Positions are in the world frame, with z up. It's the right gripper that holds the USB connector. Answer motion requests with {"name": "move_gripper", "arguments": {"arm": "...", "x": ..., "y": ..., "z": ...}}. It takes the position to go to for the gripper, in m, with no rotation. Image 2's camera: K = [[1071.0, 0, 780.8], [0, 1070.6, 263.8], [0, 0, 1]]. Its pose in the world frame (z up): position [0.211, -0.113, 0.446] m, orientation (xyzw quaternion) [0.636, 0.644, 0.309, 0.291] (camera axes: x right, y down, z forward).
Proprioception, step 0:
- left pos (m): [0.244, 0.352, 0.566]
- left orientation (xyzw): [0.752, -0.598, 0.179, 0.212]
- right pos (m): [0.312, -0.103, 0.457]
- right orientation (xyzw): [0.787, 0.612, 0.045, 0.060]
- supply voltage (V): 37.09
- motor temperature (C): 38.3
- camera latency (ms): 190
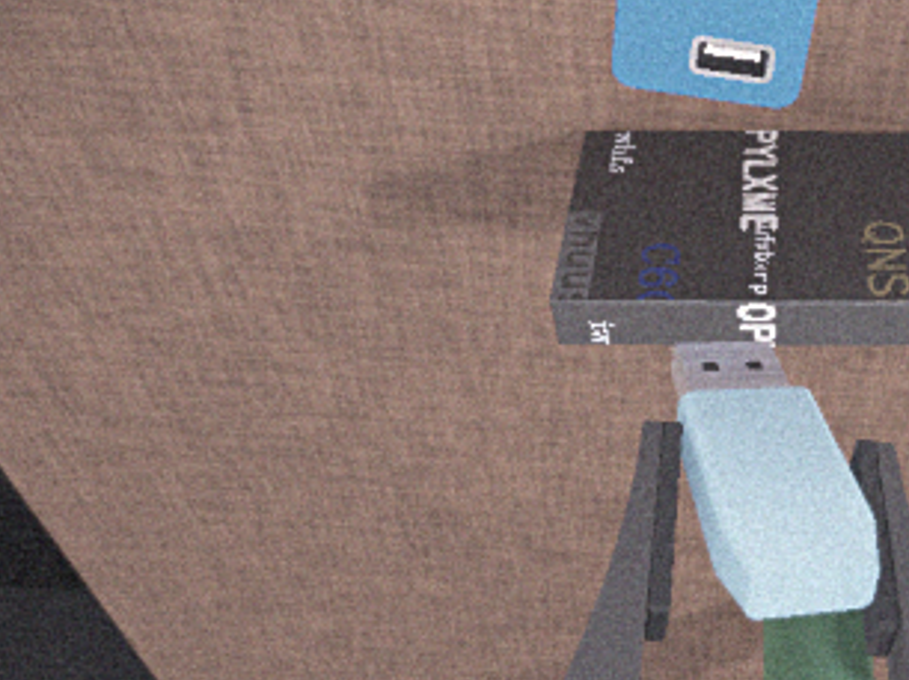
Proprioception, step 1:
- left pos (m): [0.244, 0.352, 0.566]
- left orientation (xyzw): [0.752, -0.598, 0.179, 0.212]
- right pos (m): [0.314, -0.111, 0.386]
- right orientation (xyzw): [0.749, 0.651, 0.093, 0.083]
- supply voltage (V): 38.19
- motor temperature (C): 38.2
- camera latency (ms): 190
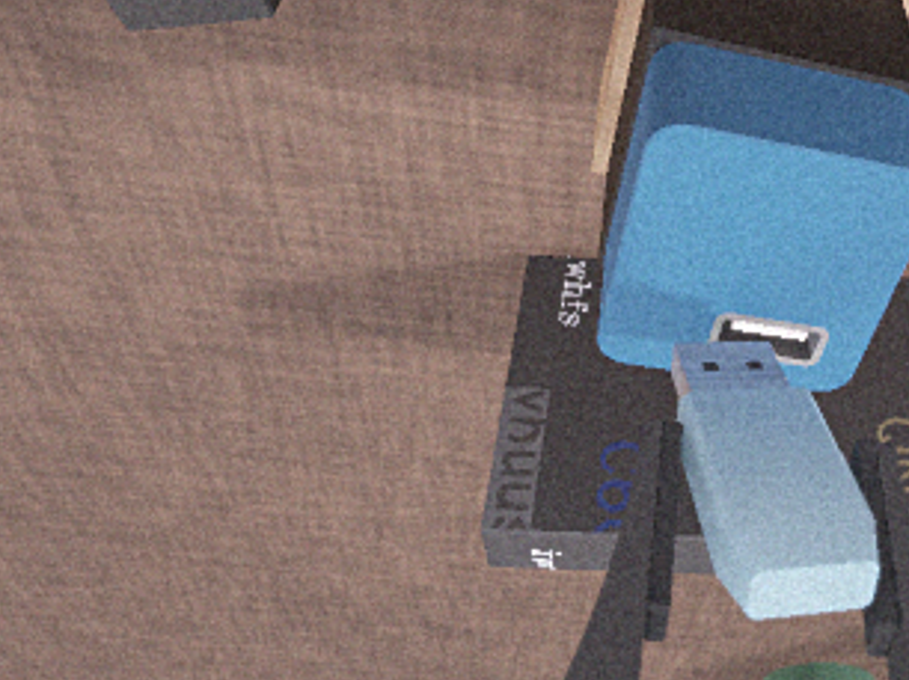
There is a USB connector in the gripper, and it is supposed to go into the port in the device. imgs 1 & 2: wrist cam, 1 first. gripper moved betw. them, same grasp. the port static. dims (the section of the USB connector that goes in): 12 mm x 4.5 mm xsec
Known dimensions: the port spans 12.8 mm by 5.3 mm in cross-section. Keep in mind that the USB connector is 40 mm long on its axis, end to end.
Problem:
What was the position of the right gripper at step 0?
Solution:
[0.312, -0.103, 0.457]

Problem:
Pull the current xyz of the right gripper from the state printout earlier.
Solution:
[0.314, -0.111, 0.386]
